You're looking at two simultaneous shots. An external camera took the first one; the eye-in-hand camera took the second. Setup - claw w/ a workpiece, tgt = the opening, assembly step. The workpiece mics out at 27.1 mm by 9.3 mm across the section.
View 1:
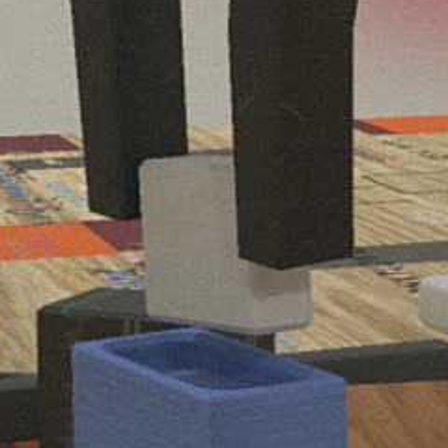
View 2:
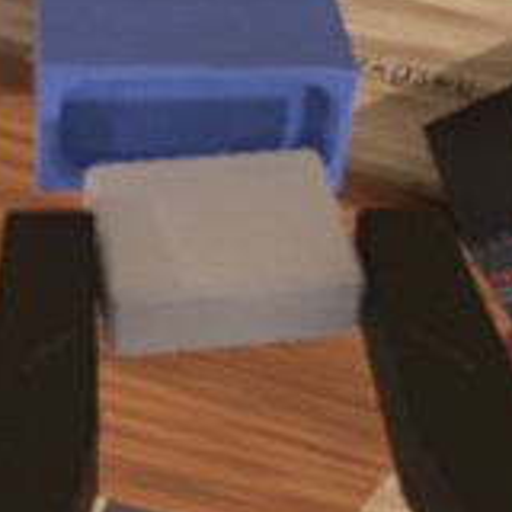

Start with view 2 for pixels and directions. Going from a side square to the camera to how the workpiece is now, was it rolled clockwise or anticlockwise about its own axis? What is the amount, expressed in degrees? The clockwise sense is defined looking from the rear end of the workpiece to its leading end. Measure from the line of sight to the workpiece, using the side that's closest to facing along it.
Clockwise, 14°

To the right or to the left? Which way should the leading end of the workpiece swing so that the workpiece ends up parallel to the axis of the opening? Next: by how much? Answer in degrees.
Right, 5°

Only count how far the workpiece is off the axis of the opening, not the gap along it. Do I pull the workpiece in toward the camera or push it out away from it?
Pull it in toward the camera, 3.9 mm.

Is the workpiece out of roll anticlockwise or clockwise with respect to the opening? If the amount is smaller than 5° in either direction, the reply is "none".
none
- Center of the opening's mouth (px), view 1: (203, 359)
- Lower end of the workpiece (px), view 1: (228, 323)
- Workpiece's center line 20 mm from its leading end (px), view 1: (219, 163)
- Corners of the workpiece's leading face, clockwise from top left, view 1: (152, 319), (202, 312), (308, 328), (256, 335)
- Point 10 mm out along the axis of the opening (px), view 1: (202, 279)
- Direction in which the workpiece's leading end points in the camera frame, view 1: [0.06, 1.00, -0.02]
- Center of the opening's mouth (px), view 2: (194, 133)
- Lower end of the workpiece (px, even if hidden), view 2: (200, 182)
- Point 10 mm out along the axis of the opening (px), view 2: (203, 193)
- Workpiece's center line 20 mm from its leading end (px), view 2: (236, 316)
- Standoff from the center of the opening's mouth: 3.9 mm
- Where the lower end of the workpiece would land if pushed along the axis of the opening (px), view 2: (197, 159)
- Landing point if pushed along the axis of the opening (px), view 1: (228, 354)

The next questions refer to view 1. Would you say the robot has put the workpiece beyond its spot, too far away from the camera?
Yes
